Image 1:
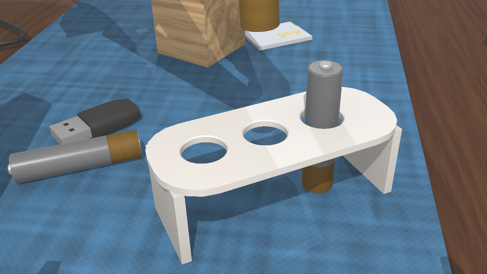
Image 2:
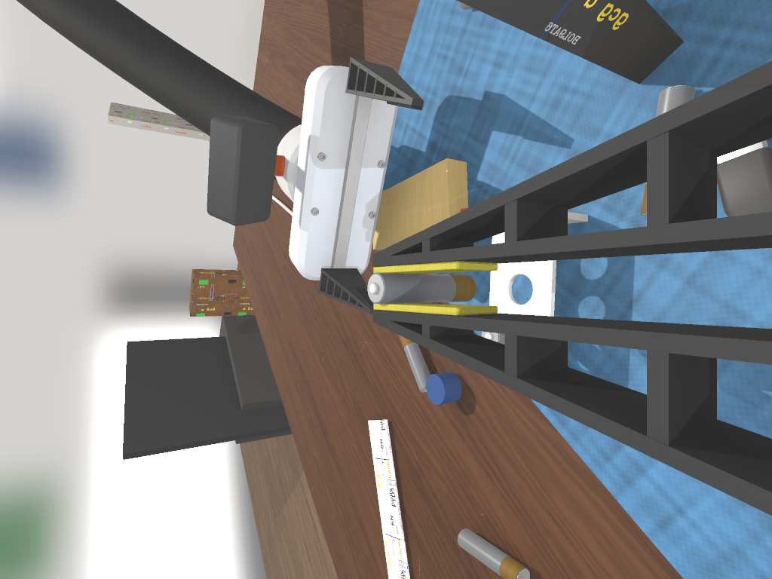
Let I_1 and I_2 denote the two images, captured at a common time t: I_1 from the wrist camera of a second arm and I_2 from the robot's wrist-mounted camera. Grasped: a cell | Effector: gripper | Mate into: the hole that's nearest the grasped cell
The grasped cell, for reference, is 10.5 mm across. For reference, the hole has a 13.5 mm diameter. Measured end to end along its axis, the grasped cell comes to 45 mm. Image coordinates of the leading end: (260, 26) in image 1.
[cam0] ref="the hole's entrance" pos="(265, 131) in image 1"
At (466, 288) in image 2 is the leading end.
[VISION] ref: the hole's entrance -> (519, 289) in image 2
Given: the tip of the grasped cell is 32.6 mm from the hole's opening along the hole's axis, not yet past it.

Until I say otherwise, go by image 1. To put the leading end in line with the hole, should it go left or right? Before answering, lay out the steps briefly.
Leading end at (260, 26), hole at (265, 131)
Gap along the axis ≈ 32.6 mm
Pushed straight in, it lands at (260, 128)
Its miss has a component of 4.7 px left
Scale that way ≈ 3.32 px/mm
Offset = 4.7 / 3.32 = 1.4 mm
Answer: right
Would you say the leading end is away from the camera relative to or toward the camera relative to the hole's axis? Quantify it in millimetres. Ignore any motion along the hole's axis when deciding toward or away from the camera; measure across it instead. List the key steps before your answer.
Image 1: leading end at (260, 26), hole at (265, 131)
Image 2: leading end at (466, 288), hole at (519, 289)
Let g be the gap along the axis, d the offset away from image 1's camera, and s the offset to the right in image 1
s ≈ -1.4 mm
In image 1 it looks 28.2 mm out along the axis: 0.84 g + 0.55 d = 28.2
In image 2 it looks 19.8 mm out along the axis: 0.66 g - 0.66 d + 0.37 s = 19.8
Solving: g = 32.5 mm, d = 1.7 mm
Answer: away, 1.7 mm
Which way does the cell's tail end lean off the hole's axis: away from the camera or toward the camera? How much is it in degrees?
away, 5°
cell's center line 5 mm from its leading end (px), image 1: (259, 8)
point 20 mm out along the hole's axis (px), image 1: (265, 71)
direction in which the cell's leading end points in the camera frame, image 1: [0.06, 0.87, 0.48]
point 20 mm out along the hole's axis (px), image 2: (486, 289)
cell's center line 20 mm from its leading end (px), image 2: (428, 288)
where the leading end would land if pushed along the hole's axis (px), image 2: (523, 288)
